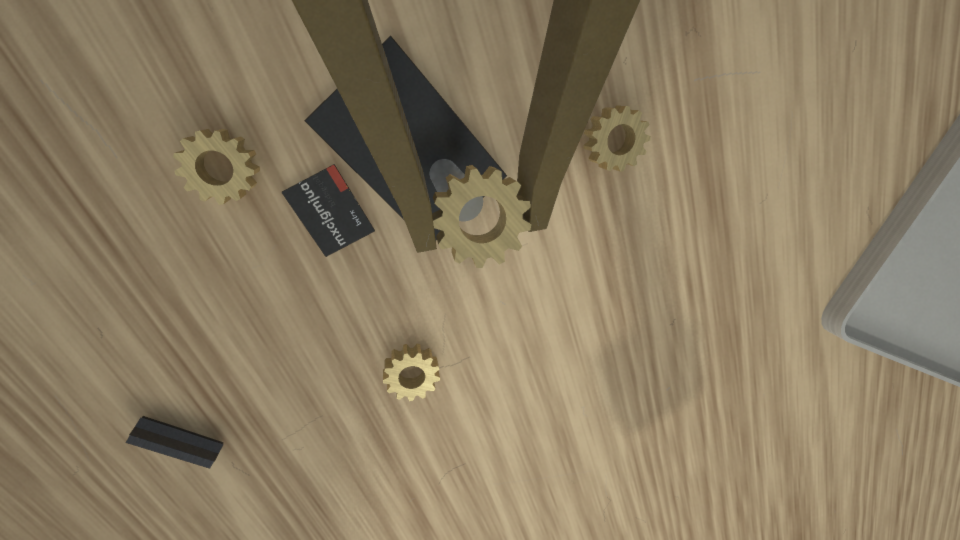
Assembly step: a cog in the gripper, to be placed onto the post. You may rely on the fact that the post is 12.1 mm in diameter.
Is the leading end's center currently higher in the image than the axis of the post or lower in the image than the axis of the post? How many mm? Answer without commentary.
0.2 mm lower

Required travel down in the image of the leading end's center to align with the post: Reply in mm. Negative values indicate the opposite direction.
-0.2

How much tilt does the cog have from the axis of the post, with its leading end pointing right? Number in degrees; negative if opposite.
2

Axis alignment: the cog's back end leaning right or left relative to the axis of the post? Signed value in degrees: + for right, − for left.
-2
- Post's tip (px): (464, 202)
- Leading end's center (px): (477, 213)
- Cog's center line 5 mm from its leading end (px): (480, 216)
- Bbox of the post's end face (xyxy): [445, 183, 483, 221]
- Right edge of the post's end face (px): (483, 201)
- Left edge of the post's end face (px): (445, 203)
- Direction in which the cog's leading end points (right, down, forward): [-0.16, -0.32, 0.93]
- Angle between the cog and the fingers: 55°
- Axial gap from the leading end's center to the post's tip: 12.9 mm
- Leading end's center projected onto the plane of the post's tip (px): (470, 203)
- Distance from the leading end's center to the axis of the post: 1.8 mm
